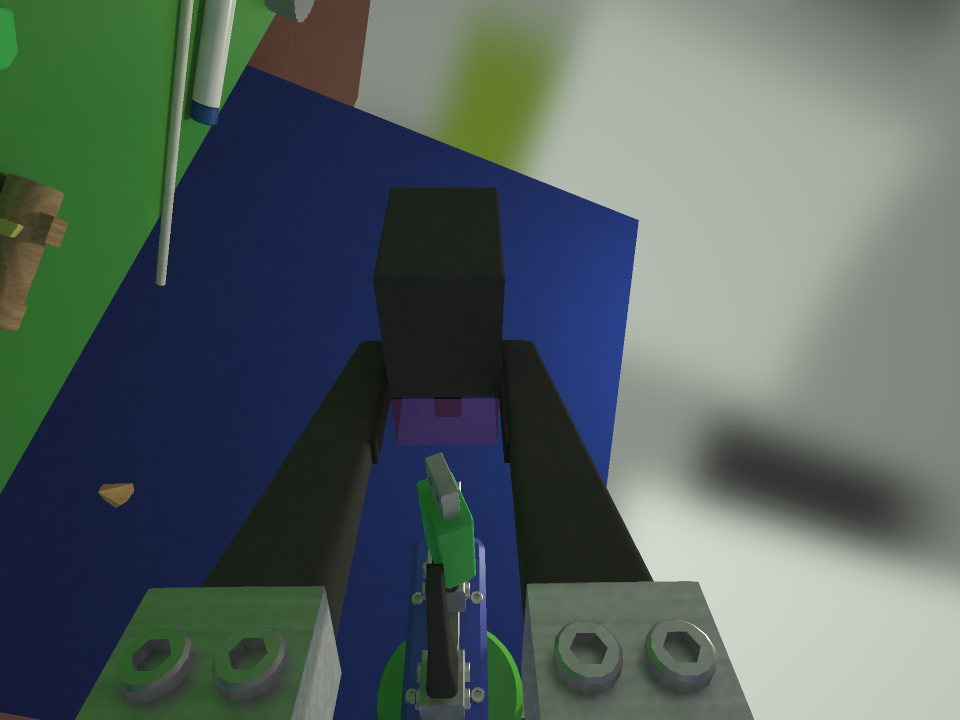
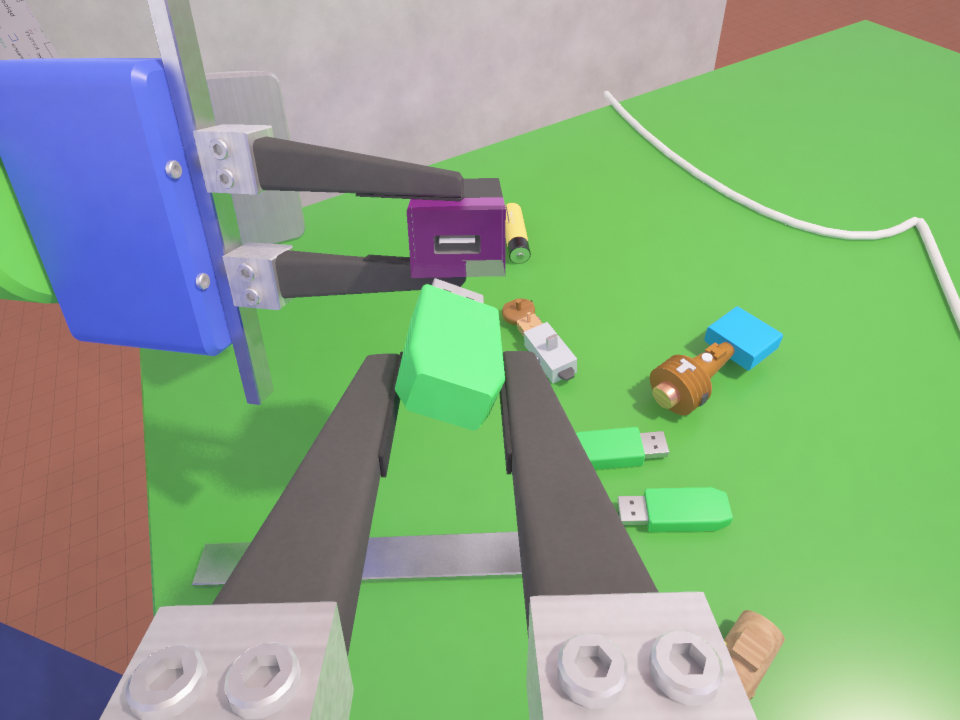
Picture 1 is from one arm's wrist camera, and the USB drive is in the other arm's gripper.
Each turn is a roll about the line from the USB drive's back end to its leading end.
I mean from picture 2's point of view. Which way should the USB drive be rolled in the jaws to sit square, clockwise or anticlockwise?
anticlockwise
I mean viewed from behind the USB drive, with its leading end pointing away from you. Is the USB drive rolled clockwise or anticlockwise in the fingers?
clockwise
